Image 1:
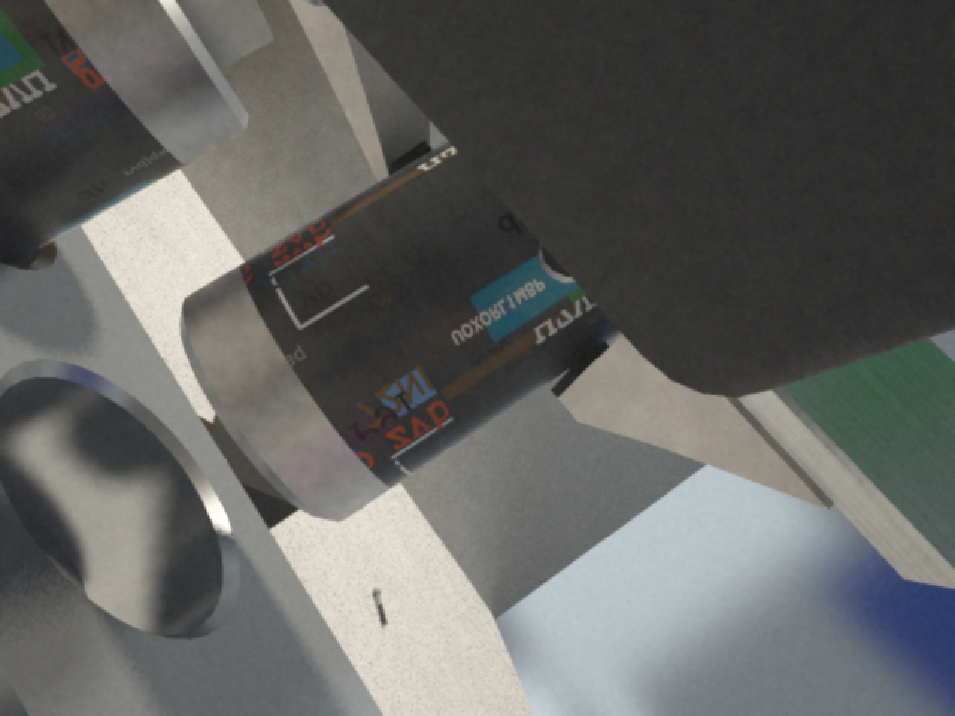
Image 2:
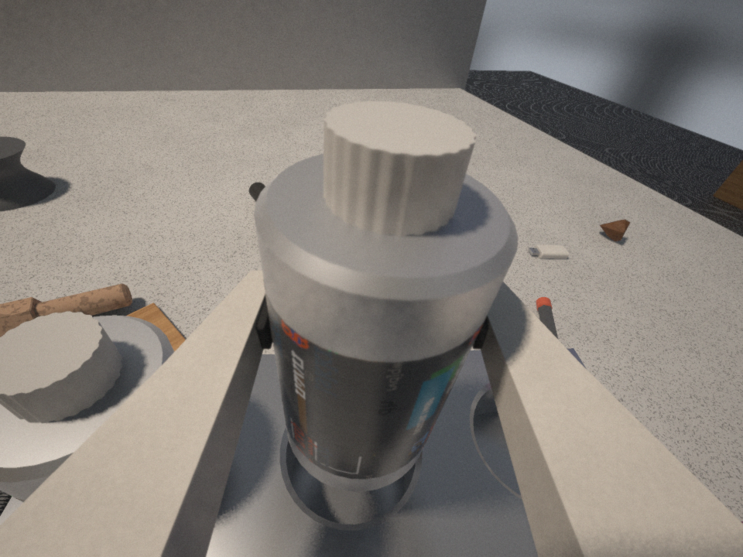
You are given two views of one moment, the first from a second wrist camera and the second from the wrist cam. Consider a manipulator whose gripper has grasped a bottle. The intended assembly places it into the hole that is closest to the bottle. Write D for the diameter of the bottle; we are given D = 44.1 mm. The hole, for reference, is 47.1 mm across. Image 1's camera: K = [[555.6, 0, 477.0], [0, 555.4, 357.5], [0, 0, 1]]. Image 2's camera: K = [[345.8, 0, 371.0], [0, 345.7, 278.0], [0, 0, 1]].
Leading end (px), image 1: [263, 414]
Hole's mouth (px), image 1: [138, 491]
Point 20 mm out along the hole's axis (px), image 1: [246, 421]
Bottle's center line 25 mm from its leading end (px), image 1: [390, 333]
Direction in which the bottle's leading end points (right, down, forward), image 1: [-0.83, 0.54, -0.12]
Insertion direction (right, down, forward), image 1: [-0.83, 0.55, -0.11]
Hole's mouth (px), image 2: [352, 445]
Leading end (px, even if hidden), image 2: [357, 415]
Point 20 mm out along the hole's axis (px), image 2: [355, 419]
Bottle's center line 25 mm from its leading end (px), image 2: [364, 371]
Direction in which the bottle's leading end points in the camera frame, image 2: [-0.10, 0.74, 0.67]
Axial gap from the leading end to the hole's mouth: 22.9 mm
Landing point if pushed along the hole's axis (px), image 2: [353, 445]
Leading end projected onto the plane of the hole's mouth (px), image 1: [139, 493]
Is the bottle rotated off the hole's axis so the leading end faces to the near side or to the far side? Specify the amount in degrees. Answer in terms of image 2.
0.3° to the near side
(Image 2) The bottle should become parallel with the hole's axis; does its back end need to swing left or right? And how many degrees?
0.2° left
